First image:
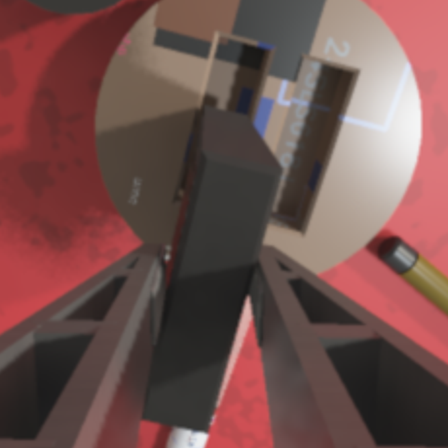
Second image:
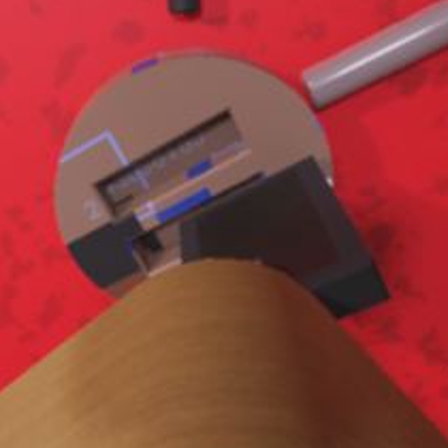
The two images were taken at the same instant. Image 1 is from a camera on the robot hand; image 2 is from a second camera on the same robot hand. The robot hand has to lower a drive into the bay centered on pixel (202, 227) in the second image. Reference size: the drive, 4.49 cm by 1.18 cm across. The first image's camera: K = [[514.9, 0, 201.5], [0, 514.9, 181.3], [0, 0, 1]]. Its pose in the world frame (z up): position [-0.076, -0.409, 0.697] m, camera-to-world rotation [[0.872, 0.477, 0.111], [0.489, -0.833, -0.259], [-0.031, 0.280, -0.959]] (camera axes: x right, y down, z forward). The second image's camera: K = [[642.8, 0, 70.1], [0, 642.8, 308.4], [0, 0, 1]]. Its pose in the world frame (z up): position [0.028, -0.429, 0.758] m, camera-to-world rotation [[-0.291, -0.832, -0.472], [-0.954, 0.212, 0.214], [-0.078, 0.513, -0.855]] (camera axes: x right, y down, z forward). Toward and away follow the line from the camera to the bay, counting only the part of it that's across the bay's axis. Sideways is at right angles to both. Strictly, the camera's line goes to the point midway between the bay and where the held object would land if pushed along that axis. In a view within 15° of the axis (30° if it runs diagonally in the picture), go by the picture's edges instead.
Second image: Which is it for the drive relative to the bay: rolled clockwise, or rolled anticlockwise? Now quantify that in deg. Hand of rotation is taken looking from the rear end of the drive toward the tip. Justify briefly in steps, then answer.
Across its tip, its midline runs from (190, 233) to (315, 171)
Matched to the bay, that would run from (189, 233) to (316, 172)
So it's rolled about 1° anticlockwise
Answer: Anticlockwise, 1°

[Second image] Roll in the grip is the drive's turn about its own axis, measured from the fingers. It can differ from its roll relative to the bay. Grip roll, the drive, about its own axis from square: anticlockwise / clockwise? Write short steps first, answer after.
Across its tip, its midline runs from (190, 233) to (315, 171)
Square in the fingers, that would run from (198, 244) to (307, 159)
So it's rolled about 13° clockwise
Answer: Clockwise

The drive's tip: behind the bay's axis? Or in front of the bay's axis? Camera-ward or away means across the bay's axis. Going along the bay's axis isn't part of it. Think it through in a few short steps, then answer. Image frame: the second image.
Tip at (250, 203), bay at (202, 227)
Gap along the axis ≈ 1.2 mm
Pushed straight in, it lands at (250, 202)
Its miss has a component of 7.5 px toward the viewer
Scale that way ≈ 2.8 px/mm
Offset = 7.5 / 2.8 = 2.7 mm
Answer: In front

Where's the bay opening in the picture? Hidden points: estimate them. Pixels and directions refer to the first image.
(221, 129)

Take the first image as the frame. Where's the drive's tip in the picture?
(206, 188)

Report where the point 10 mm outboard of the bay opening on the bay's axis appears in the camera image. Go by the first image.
(221, 136)

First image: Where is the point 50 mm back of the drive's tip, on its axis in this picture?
(205, 255)

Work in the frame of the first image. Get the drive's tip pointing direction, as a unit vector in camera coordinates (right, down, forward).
[0.01, -0.24, 0.97]

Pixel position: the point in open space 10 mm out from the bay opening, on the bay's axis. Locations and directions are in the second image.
(205, 239)

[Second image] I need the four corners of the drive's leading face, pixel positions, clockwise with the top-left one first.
(183, 222), (309, 157), (322, 184), (197, 245)

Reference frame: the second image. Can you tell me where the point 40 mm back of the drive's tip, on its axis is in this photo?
(267, 261)

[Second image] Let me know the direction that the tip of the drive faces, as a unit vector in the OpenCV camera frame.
[0.12, -0.53, 0.84]

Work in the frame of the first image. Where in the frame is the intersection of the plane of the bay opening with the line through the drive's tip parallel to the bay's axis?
(206, 187)

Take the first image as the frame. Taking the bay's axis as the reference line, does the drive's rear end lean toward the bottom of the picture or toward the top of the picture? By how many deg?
Up, 3°

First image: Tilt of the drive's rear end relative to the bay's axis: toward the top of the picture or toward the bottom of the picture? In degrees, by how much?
Up, 3°
